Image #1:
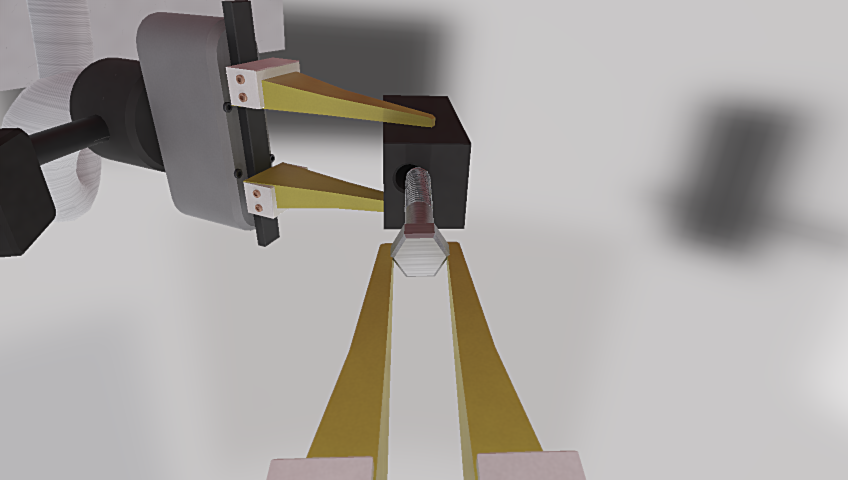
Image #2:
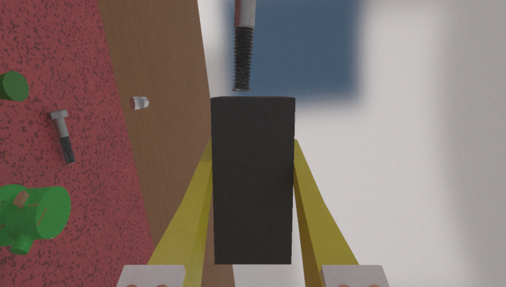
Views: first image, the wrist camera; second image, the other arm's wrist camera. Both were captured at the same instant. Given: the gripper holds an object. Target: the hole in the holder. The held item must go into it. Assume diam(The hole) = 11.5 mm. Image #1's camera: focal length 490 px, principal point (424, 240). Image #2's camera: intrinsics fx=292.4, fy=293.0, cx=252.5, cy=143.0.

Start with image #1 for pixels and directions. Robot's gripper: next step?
Swing the object's rear end 3° right and 2° toward the camera, pivoting on its tip. Move the object 3.3 mm left and 0.8 mm away from the camera. Then slide it straight in.
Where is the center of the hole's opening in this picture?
(409, 178)
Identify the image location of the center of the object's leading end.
(417, 178)
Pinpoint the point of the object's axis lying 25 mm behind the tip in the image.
(418, 208)
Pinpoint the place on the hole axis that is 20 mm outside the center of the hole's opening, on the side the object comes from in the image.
(412, 199)
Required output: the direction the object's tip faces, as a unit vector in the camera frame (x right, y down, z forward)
[-0.02, -0.53, 0.85]
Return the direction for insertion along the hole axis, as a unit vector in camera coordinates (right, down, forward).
[-0.07, -0.49, 0.87]
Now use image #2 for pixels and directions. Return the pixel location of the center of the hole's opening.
(244, 97)
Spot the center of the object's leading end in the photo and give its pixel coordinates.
(241, 90)
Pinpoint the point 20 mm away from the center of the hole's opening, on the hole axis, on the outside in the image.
(243, 54)
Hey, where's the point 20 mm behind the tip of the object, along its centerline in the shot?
(243, 48)
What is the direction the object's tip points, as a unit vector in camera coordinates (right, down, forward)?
[-0.05, 0.97, 0.22]
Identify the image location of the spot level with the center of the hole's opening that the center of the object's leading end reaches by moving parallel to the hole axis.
(241, 96)
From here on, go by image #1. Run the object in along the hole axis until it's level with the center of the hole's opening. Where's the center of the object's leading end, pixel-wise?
(417, 175)
